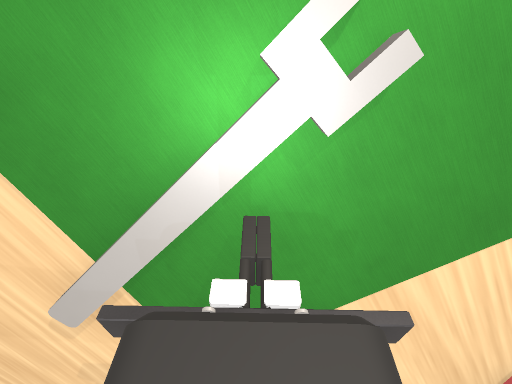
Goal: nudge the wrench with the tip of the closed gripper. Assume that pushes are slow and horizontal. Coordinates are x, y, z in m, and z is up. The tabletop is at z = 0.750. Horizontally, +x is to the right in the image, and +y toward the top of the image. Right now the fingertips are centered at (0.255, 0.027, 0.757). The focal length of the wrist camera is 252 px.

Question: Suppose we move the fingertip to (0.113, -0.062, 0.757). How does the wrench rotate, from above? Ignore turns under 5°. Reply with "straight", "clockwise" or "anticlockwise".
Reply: straight
